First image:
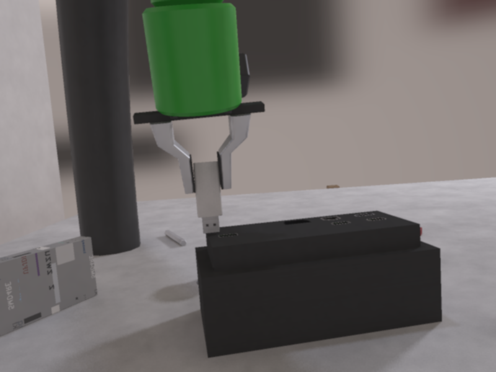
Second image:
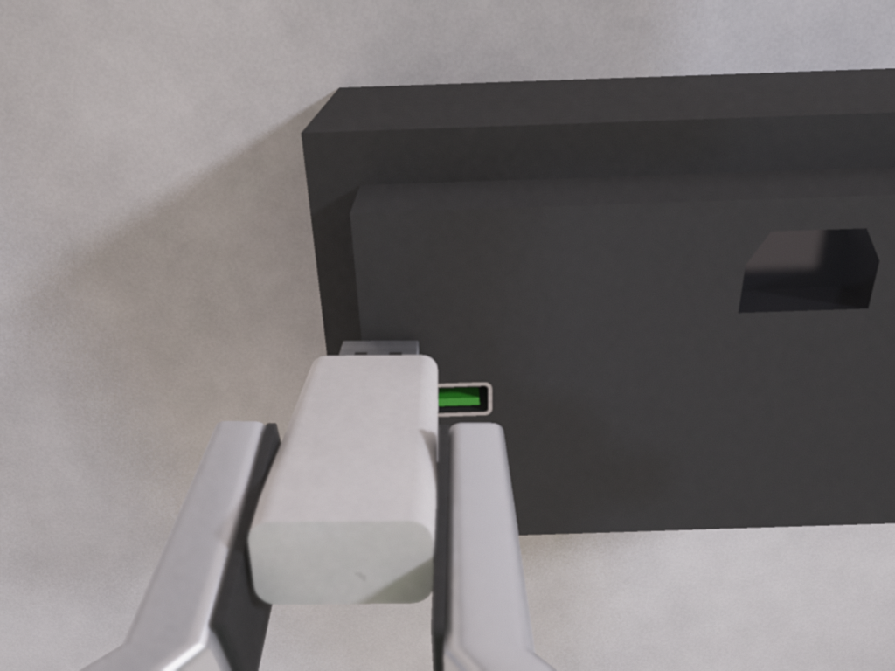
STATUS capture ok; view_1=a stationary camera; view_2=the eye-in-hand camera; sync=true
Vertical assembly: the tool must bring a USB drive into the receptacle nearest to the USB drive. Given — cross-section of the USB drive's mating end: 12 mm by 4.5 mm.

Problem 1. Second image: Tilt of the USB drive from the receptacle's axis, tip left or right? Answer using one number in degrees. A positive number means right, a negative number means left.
0
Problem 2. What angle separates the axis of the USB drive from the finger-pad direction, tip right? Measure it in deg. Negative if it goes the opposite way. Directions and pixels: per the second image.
-2
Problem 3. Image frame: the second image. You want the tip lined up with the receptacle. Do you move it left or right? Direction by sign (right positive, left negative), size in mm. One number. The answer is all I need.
+11.7
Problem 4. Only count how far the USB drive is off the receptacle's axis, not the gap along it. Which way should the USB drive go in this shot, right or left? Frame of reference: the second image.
It should go right.
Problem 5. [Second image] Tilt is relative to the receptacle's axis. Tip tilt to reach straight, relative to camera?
4° toward the camera.
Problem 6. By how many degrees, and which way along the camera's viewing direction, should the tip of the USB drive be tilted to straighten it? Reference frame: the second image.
4° toward the camera
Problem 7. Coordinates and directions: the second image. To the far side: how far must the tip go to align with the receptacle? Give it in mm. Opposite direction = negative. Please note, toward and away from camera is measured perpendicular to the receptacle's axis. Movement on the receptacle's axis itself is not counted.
+8.7
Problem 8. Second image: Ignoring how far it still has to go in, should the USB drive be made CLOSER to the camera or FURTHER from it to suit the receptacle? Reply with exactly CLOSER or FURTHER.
FURTHER
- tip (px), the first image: (211, 232)
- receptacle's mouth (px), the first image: (228, 235)
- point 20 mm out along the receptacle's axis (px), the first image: (225, 207)
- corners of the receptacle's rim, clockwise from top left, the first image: (218, 235), (236, 233), (237, 235), (219, 237)
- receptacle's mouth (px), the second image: (450, 399)
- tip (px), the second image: (381, 353)
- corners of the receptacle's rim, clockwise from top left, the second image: (411, 387), (488, 385), (488, 411), (413, 414)
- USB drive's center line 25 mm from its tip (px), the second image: (367, 430)
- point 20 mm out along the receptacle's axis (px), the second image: (452, 471)
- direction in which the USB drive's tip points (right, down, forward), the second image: [-0.01, -0.38, 0.93]
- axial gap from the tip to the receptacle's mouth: 1.2 mm
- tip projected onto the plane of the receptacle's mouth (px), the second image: (381, 349)
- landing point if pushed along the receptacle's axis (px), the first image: (211, 234)
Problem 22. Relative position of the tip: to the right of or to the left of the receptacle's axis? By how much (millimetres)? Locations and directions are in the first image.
11.6 mm left
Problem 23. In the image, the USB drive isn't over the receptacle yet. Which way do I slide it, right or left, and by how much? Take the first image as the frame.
Right, 11.6 mm
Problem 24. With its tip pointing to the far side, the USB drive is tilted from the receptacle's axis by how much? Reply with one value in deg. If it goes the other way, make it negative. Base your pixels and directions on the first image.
-4
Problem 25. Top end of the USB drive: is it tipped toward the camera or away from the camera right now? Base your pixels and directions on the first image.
away
